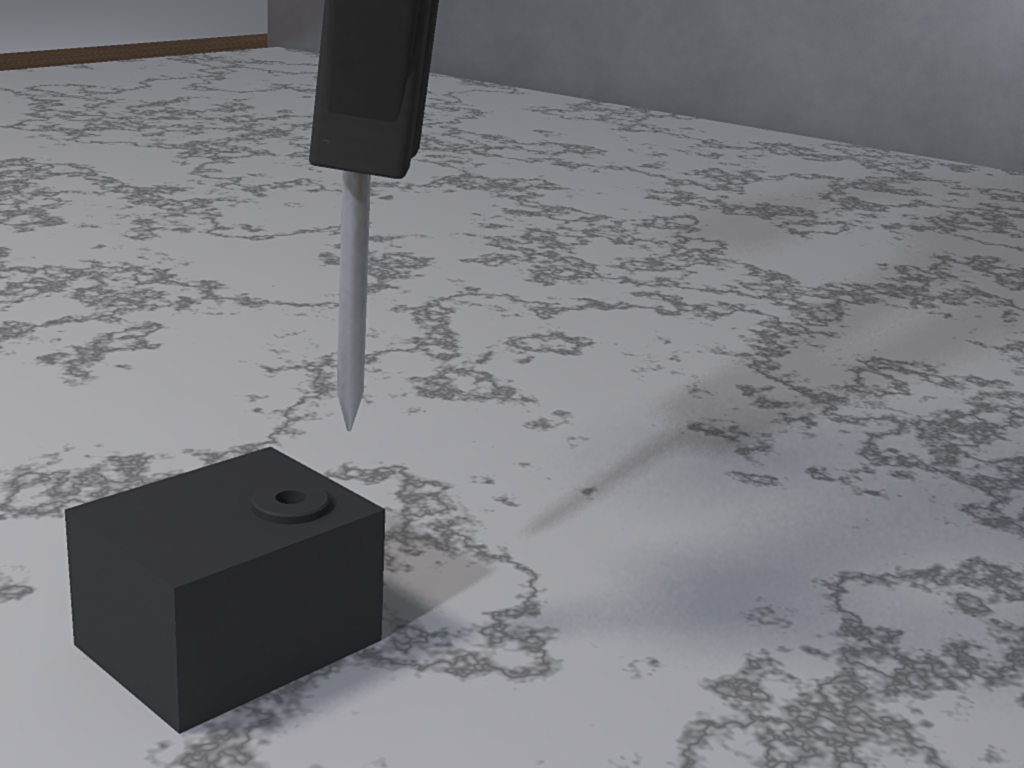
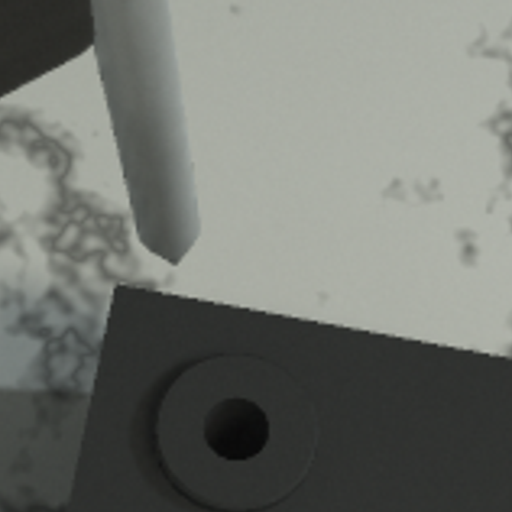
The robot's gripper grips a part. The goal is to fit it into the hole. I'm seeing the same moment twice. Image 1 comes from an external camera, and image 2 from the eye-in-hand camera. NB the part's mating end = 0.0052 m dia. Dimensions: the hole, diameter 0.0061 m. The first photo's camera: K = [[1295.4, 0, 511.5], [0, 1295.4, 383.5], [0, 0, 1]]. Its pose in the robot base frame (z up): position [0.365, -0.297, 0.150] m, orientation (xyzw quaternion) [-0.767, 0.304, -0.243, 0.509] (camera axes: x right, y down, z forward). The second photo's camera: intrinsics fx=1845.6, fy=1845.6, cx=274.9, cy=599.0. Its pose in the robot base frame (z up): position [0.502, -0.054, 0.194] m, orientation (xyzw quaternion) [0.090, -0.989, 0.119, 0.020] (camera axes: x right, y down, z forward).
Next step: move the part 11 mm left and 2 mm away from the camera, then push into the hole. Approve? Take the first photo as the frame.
No. Swing the part's tail end 5° toward the camera, pivoting on its lower end. Then make that move, and slide it straight in.
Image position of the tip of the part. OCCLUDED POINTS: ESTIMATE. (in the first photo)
(349, 430)
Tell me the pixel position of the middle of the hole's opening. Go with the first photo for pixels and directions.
(290, 497)
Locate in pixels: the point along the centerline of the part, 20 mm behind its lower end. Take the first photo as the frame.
(351, 330)
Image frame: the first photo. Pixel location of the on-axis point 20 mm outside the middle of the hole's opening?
(290, 404)
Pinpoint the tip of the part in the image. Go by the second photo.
(175, 260)
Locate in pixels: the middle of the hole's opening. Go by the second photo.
(236, 429)
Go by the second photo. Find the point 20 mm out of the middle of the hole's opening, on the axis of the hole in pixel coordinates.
(246, 350)
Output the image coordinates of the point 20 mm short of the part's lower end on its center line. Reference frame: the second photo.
(156, 163)
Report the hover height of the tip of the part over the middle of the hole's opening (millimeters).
15
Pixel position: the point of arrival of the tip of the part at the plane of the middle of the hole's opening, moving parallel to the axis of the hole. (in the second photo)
(173, 328)
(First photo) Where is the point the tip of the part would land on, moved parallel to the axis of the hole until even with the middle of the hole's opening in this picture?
(347, 501)
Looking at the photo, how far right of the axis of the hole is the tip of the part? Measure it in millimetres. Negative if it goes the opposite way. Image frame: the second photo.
-6
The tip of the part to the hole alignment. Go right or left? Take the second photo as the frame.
right
